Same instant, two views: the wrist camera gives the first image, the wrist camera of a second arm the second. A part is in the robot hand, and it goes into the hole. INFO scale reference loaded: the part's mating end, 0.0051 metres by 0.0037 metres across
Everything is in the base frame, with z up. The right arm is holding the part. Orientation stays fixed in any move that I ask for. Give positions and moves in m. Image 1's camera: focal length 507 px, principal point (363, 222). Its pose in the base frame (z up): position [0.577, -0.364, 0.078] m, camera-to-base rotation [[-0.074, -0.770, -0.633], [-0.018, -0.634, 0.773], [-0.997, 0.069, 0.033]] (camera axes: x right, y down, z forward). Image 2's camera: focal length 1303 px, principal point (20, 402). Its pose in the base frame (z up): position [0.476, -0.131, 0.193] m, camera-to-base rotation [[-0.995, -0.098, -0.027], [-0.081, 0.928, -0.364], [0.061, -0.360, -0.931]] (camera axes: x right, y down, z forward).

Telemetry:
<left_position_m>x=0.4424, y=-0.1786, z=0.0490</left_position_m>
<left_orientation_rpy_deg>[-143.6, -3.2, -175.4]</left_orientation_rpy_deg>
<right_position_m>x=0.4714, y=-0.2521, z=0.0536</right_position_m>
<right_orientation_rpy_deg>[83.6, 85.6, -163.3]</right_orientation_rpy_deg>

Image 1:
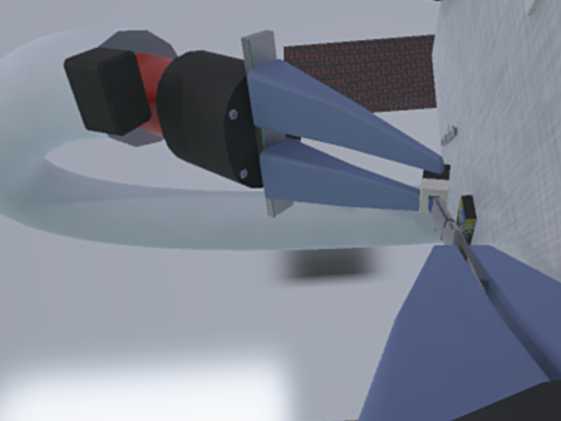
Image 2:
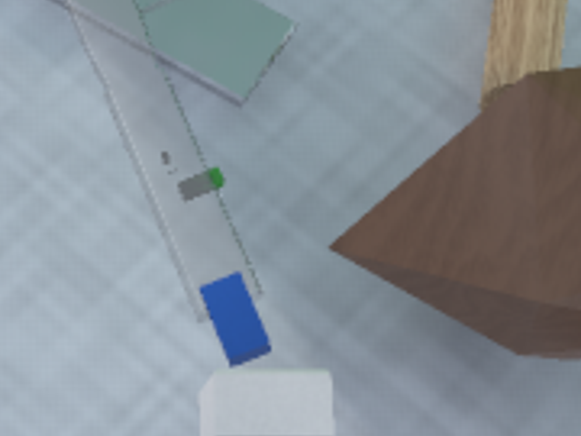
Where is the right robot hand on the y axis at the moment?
-0.2521 m
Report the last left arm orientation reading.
[-143.6, -3.2, -175.4]
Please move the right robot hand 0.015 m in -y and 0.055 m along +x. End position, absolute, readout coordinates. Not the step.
x=0.5264, y=-0.2671, z=0.0536
